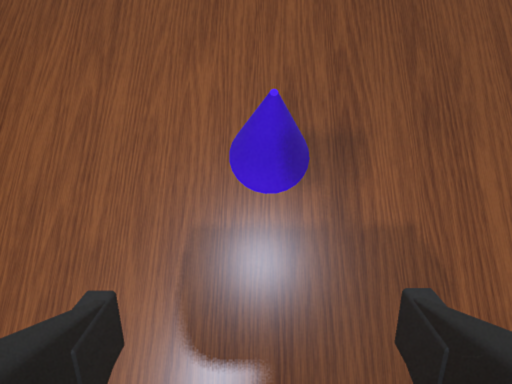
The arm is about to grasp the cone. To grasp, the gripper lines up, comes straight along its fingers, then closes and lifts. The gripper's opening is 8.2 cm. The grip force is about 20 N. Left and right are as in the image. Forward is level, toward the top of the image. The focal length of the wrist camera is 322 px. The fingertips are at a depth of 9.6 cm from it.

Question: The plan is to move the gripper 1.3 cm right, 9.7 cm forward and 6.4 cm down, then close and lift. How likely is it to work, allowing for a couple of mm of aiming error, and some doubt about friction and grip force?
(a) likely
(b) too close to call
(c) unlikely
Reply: a

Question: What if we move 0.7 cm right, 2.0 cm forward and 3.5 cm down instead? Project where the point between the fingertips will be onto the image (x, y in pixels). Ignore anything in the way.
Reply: (274, 260)

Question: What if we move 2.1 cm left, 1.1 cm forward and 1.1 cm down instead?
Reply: (197, 281)
